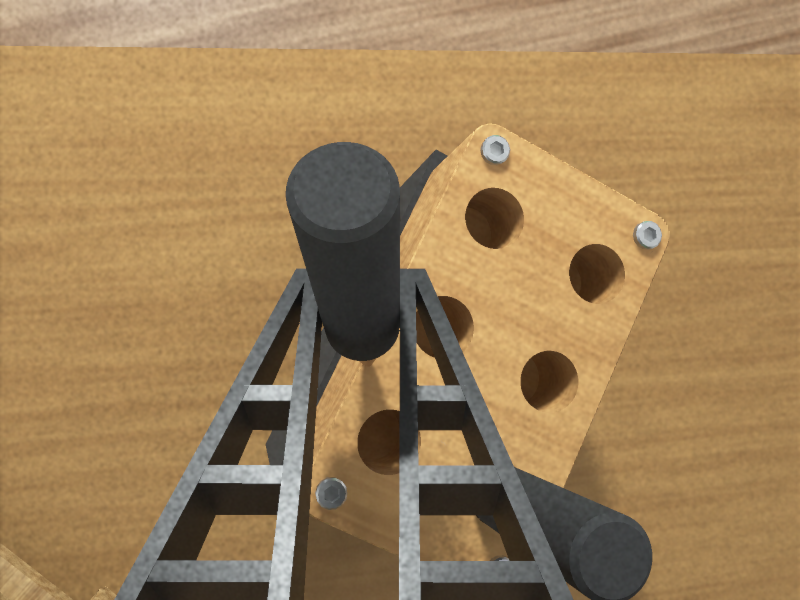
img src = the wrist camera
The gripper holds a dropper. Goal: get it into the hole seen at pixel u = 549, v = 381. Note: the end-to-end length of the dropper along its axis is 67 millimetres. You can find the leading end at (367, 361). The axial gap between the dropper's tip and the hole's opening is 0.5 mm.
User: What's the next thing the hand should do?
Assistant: Swing the dropper's back end 15 deg down in the image and 13 deg away from the camera, pivoting on its leading end. Move the dropper 37.2 mm away from the camera. Then push it straight in.
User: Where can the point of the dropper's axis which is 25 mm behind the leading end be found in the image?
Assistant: (361, 318)
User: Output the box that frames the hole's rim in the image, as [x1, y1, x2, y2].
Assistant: [520, 350, 578, 412]
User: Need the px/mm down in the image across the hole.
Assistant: 5.0
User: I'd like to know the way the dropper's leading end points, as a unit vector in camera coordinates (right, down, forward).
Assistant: [0.00, 0.35, 0.94]
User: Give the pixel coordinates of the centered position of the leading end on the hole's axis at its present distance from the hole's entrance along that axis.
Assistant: (550, 381)
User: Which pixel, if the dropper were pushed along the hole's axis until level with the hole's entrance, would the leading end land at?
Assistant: (367, 361)
